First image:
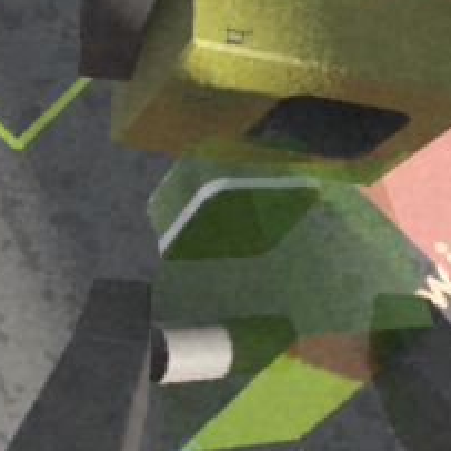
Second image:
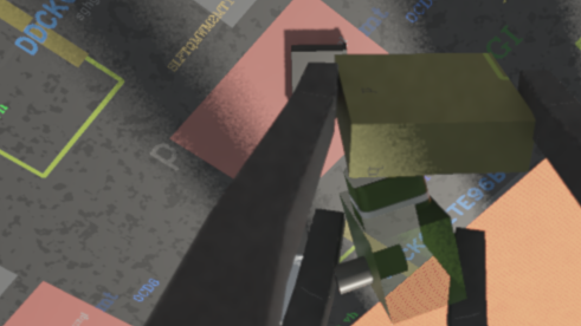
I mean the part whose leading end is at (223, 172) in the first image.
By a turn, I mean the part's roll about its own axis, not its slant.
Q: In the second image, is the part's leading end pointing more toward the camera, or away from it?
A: Toward
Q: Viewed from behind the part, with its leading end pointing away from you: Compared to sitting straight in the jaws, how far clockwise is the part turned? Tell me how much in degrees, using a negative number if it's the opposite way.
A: 22
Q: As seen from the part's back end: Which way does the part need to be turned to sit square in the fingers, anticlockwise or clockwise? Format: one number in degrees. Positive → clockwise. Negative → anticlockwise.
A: -22
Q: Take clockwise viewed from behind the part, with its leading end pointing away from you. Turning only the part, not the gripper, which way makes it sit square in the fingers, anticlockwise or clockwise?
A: Anticlockwise
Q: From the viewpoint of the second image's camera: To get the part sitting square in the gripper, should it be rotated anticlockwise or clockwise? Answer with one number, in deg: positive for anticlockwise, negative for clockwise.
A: -22
